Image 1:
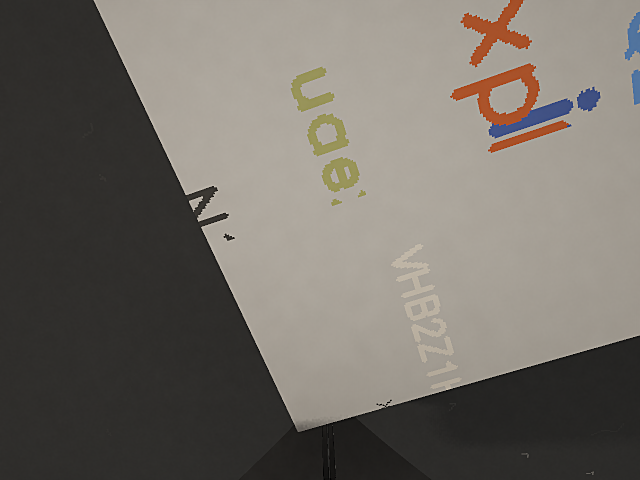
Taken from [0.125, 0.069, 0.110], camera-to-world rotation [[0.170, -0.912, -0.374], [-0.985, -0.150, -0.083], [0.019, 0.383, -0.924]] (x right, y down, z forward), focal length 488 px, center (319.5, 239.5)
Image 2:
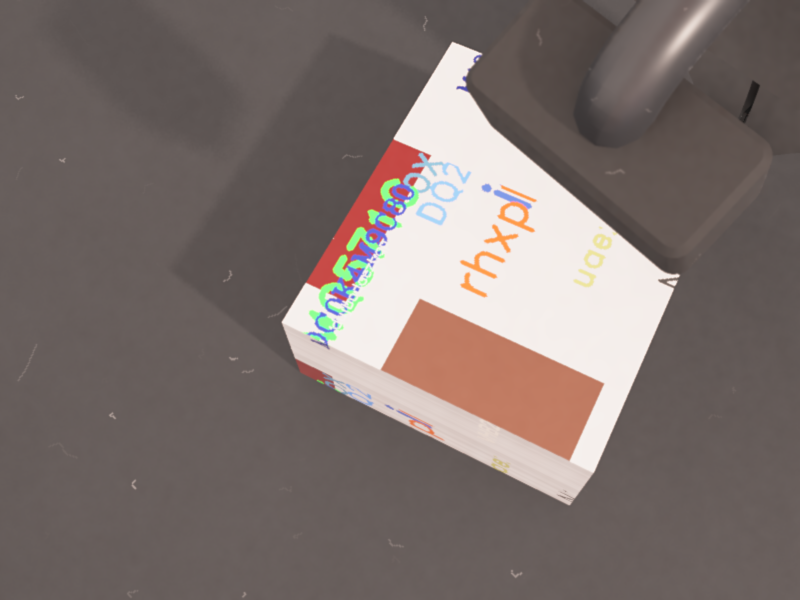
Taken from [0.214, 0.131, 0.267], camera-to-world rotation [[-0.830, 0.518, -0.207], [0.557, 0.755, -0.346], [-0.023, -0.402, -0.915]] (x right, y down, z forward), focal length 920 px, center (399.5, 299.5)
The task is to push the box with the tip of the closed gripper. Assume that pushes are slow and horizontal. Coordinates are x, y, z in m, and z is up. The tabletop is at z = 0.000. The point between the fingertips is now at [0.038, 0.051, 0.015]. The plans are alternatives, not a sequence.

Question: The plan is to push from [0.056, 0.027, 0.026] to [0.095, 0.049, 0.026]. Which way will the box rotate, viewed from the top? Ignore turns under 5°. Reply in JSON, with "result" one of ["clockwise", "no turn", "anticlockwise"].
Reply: {"result": "clockwise"}

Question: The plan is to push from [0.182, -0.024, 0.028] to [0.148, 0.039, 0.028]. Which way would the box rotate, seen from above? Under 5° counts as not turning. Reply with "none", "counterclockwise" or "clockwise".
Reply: counterclockwise

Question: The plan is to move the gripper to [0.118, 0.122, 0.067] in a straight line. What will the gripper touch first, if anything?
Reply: The box

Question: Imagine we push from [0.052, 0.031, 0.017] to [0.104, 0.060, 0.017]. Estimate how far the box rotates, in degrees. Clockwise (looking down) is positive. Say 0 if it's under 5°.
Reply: 22

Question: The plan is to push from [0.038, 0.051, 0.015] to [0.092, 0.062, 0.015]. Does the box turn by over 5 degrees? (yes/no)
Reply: yes
